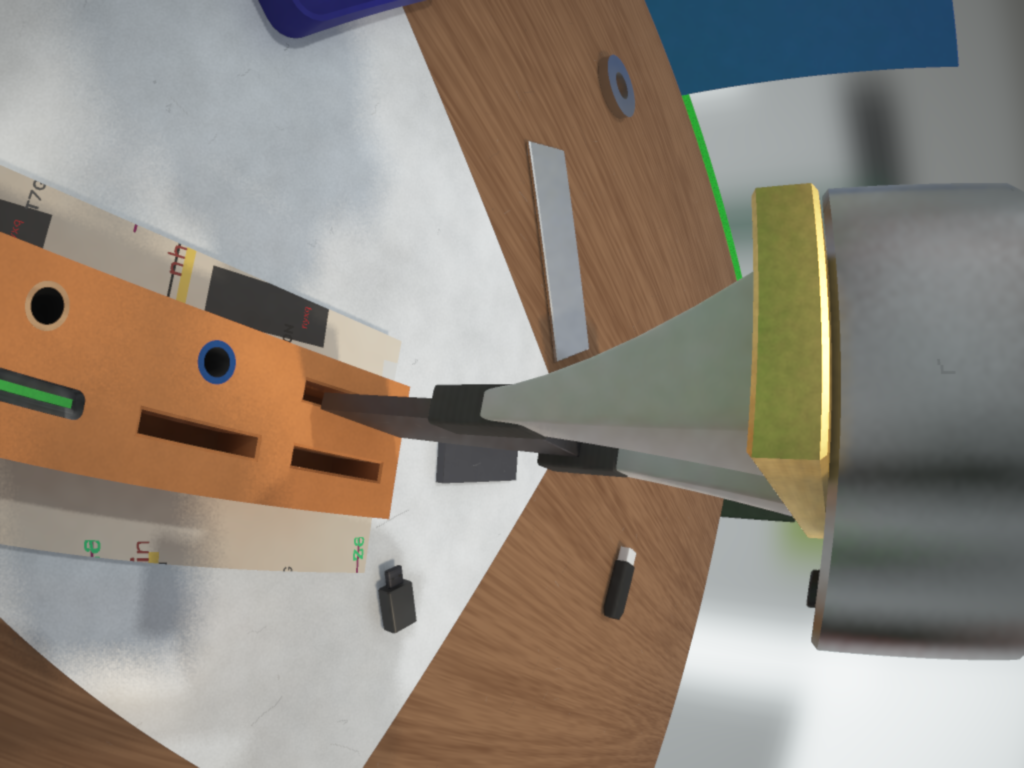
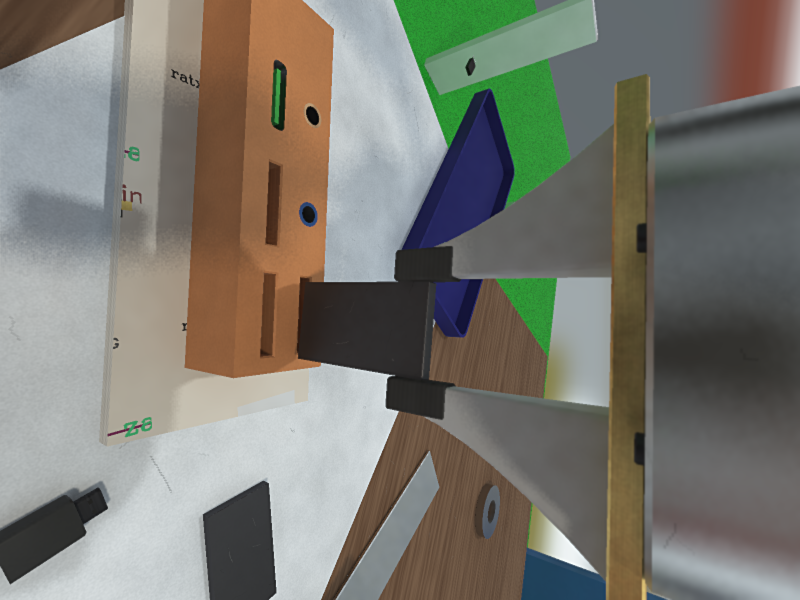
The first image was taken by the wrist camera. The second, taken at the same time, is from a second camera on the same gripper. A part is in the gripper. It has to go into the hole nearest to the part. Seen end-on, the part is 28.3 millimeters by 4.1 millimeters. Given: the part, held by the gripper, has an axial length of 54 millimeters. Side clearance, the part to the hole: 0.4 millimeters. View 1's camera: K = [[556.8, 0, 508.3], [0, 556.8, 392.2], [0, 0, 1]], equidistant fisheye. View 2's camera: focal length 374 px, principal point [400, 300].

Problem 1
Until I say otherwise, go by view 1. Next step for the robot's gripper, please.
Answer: Twist the part 4° counterclockwise, as seen from its tail end. Move the part 3.2 mm up in the image and 1.3 mm toward the camera. Then guide it straight in.
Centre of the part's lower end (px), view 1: [363, 416]
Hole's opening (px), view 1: [350, 403]
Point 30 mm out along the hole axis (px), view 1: [436, 406]
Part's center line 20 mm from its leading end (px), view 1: [421, 421]
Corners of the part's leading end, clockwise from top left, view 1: [324, 392], [402, 423], [398, 437], [319, 409]
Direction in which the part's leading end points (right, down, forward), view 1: [-0.83, -0.03, 0.55]
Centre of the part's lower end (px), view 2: [305, 320]
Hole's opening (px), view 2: [304, 315]
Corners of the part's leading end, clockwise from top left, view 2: [305, 282], [313, 283], [306, 358], [297, 358]
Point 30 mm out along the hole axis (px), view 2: [364, 317]
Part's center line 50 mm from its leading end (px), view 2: [418, 329]
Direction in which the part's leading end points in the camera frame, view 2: [-0.81, -0.02, 0.58]
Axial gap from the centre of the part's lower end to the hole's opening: 4.0 mm
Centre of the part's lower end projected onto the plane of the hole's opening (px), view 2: [298, 320]
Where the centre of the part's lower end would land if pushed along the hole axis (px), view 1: [353, 416]
